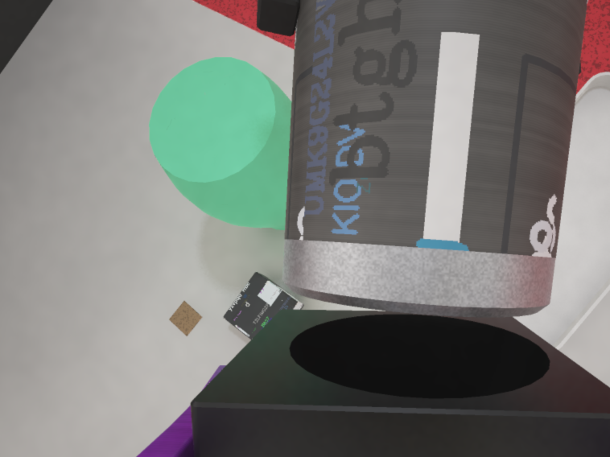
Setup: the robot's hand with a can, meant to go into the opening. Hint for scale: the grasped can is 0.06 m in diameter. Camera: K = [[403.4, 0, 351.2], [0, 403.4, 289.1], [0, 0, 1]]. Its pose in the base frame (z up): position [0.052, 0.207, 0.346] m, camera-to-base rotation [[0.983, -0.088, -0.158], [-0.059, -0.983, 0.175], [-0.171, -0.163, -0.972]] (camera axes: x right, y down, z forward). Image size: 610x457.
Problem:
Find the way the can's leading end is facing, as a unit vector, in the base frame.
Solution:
[-0.17, -0.95, -0.25]
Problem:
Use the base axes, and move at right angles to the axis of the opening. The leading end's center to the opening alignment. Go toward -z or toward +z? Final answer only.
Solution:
-z
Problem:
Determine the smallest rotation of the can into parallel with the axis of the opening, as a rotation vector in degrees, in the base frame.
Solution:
[5, -2, 3]
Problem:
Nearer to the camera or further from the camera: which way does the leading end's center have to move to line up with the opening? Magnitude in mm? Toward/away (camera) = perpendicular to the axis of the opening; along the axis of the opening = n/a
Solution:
4.9 mm further
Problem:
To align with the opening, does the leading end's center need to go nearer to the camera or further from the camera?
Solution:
Further
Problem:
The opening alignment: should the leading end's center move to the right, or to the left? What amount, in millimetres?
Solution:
1.3 mm right
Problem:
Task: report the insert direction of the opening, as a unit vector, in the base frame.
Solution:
[-0.12, -0.93, -0.34]
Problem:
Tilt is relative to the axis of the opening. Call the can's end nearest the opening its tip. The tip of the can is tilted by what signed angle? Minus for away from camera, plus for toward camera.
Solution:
+5°
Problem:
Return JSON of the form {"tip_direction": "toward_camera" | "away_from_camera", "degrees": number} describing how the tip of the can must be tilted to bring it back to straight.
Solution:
{"tip_direction": "away_from_camera", "degrees": 5}
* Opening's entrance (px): (413, 343)
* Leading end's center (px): (409, 295)
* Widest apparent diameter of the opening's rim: 260 px
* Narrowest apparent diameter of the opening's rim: 83 px
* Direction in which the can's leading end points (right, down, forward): [-0.07, 0.99, 0.10]
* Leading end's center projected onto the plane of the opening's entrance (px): (408, 349)
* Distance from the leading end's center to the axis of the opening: 5.1 mm
